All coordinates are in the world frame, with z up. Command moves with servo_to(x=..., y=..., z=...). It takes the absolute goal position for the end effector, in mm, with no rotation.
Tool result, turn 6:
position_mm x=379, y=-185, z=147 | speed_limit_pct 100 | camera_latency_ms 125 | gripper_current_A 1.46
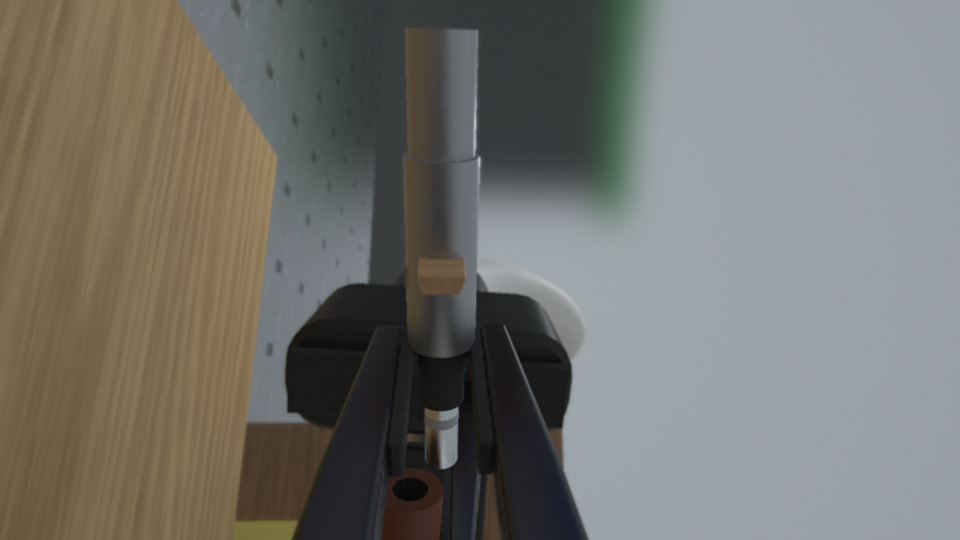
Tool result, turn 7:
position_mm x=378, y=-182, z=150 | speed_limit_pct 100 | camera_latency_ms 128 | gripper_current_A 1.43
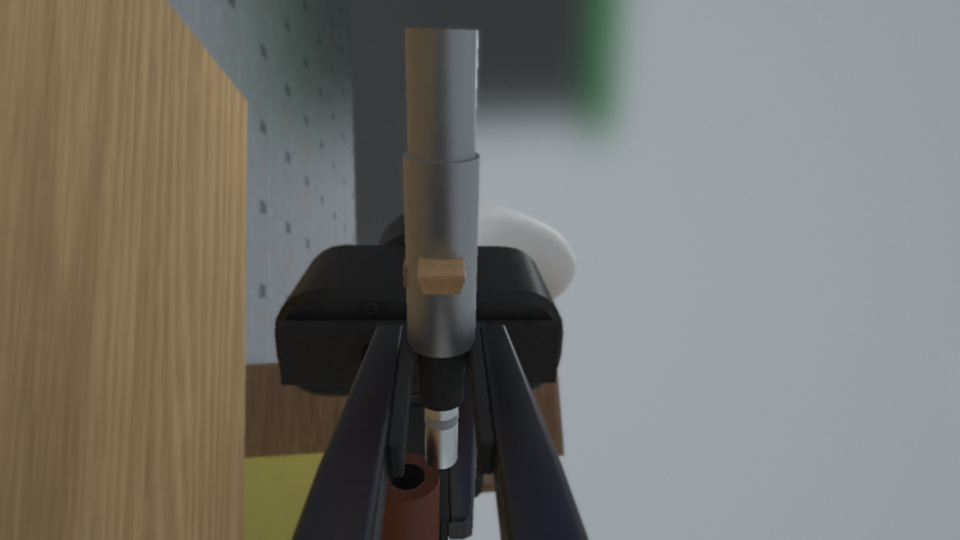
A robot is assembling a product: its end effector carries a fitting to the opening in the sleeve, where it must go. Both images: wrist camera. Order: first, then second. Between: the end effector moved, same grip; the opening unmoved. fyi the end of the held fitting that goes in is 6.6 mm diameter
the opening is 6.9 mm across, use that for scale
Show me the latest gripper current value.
1.43 A
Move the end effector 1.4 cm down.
servo_to(x=378, y=-182, z=136)
